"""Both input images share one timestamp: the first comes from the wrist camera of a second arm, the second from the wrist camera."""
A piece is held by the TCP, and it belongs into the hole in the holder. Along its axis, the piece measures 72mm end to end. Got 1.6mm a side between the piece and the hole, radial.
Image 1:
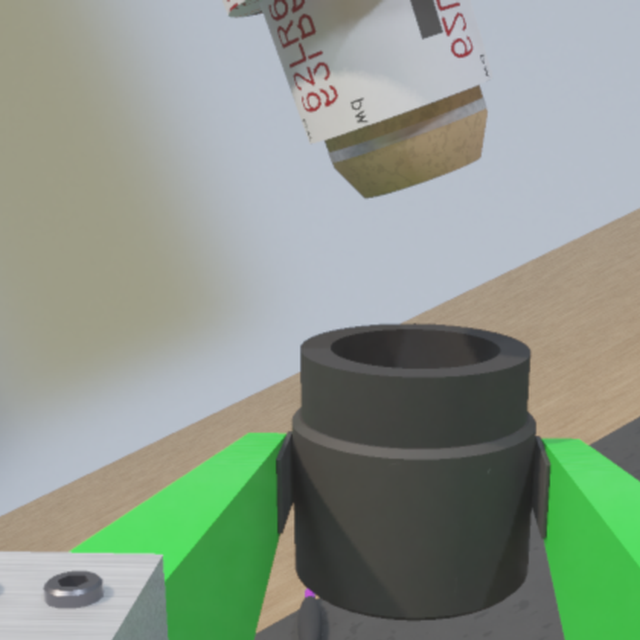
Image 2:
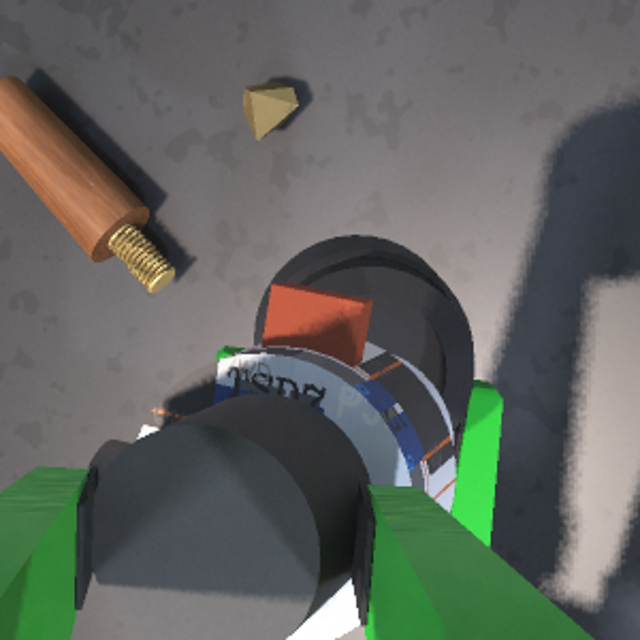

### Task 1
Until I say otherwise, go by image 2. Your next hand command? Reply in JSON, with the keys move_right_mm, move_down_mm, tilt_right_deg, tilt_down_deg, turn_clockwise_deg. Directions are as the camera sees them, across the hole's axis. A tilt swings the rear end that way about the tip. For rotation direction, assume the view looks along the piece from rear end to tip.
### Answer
{"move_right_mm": -0.1, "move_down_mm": -3.6, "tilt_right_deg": 20, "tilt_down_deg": 2, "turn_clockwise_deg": 0}
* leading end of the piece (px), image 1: (422, 177)
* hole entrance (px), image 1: (415, 347)
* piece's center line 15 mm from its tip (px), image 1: (388, 73)
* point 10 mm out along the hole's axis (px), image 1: (416, 283)
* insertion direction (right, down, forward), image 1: [-0.02, 0.94, 0.33]
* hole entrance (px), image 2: (367, 373)
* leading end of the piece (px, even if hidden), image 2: (378, 429)
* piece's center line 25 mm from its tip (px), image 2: (329, 461)
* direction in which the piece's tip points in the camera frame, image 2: [0.37, -0.22, 0.90]
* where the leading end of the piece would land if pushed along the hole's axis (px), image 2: (367, 394)
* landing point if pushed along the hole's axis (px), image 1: (418, 353)
